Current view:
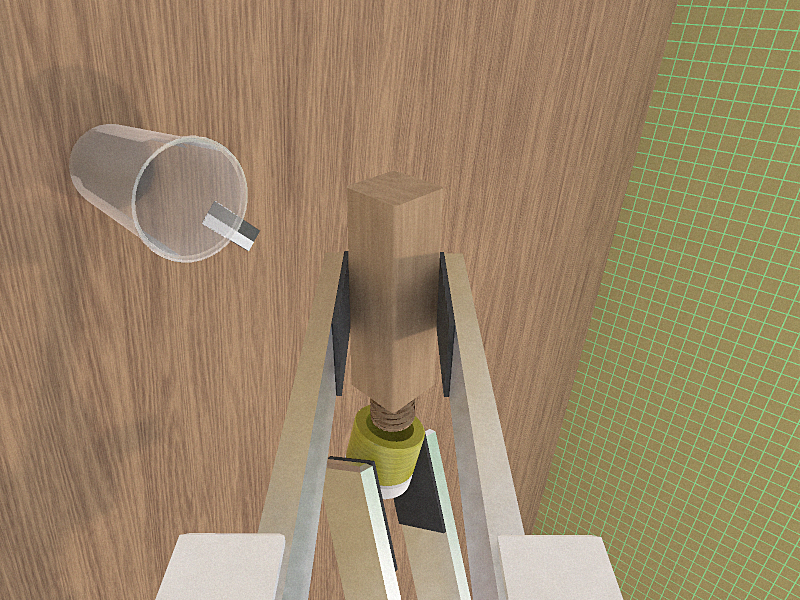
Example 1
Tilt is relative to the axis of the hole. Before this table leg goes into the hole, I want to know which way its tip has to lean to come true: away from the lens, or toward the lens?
Toward the lens
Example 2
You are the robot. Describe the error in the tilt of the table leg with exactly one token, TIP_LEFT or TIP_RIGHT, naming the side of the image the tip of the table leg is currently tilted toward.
TIP_RIGHT
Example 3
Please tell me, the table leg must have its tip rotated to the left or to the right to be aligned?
To the left.
